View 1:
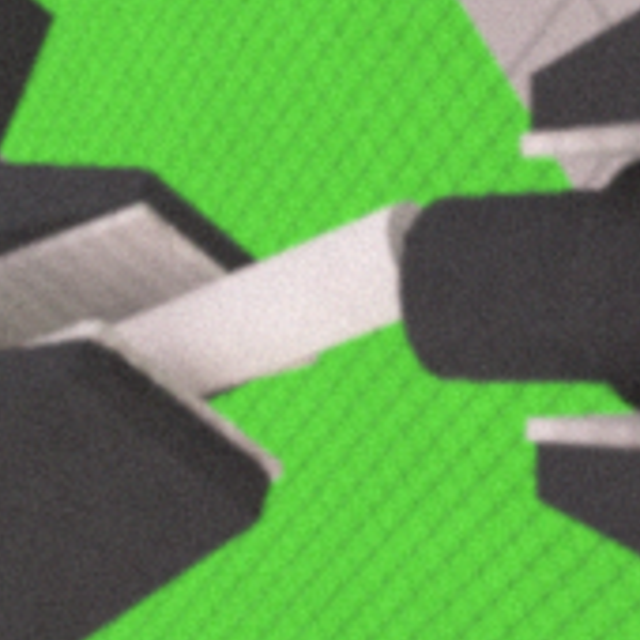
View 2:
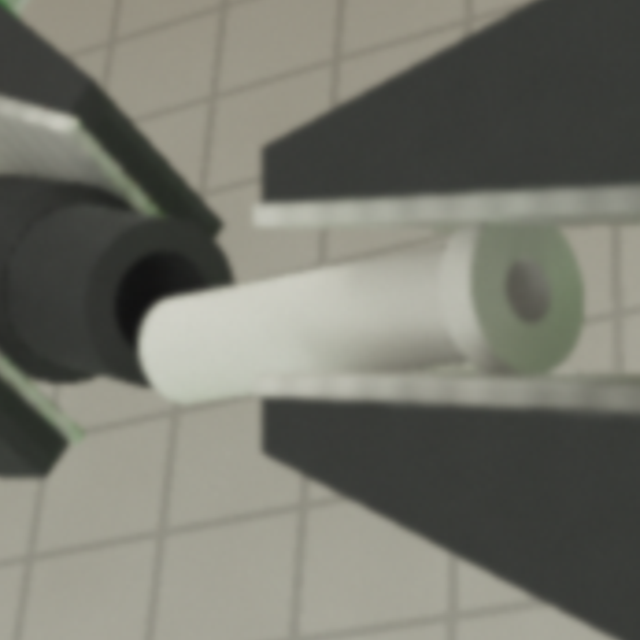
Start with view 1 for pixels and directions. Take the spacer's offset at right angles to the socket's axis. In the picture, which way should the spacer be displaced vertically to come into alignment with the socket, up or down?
Down

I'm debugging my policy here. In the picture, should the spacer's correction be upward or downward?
Downward

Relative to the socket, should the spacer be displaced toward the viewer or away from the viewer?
Toward the viewer

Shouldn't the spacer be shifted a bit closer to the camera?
Yes

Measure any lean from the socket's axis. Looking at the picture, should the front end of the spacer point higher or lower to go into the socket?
lower

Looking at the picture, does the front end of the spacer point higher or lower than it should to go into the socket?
higher

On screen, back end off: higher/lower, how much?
Lower, 17°
